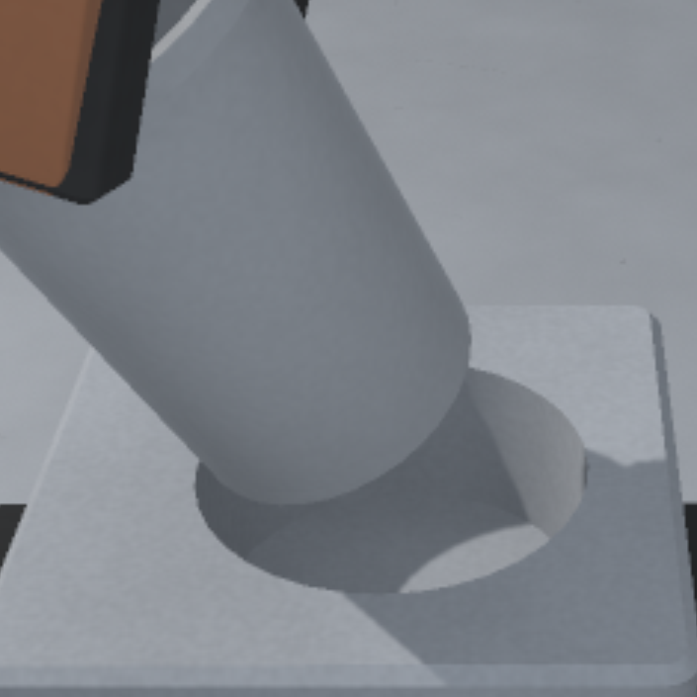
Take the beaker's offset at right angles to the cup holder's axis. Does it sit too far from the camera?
No.

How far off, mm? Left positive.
4.2 mm

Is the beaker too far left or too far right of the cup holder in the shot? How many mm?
Left, 4.2 mm

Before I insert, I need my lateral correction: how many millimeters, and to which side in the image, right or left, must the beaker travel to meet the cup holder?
4.2 mm, right

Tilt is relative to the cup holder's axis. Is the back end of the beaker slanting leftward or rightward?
It slants leftward.

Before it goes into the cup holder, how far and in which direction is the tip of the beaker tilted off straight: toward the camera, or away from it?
13.8° away from the camera

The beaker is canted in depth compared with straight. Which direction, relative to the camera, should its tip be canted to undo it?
Toward the camera

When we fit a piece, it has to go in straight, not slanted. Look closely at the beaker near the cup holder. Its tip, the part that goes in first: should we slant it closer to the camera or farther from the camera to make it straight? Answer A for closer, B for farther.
A
